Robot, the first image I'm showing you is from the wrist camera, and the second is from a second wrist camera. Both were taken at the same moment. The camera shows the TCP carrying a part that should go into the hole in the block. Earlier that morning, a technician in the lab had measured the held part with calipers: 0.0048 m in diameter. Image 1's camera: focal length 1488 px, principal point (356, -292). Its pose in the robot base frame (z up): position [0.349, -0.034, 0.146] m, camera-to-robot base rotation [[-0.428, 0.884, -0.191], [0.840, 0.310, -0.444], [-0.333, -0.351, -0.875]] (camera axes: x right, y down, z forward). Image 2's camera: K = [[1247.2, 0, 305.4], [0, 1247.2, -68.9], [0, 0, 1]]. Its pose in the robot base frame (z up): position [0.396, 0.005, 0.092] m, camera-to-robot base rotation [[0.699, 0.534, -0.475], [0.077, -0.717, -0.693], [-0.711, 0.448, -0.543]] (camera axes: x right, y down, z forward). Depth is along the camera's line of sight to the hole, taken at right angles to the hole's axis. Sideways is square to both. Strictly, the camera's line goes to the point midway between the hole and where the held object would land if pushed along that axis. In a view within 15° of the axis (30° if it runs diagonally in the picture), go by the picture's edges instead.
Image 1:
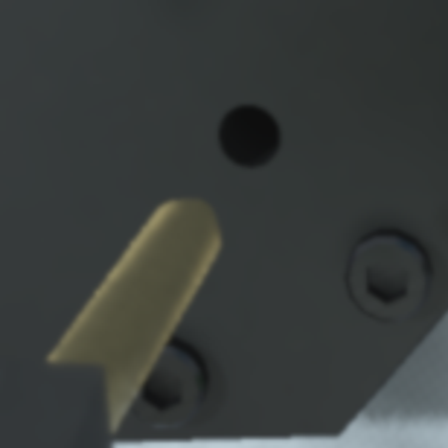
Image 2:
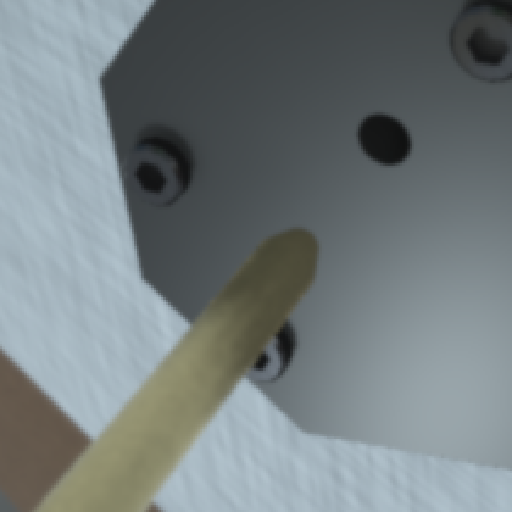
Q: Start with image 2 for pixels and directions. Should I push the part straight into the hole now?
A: Yes. It's lined up and straight, so slide it straight in.
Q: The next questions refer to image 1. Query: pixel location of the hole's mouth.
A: (249, 136)
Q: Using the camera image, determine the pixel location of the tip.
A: (195, 219)
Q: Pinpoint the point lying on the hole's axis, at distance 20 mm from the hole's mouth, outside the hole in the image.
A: (184, 236)
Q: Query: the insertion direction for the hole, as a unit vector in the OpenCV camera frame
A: [0.14, -0.04, 0.99]
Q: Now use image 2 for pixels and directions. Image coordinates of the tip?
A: (301, 244)
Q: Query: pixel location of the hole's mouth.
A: (384, 139)
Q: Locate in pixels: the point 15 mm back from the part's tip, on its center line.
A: (205, 366)
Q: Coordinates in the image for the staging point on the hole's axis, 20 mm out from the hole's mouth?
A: (285, 264)
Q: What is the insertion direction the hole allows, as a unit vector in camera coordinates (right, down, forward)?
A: [0.41, -0.31, 0.85]
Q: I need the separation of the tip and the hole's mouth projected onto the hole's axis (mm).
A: 17.2
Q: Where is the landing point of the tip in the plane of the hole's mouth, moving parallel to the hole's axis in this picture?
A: (384, 139)
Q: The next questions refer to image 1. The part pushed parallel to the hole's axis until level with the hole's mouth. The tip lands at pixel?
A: (249, 136)
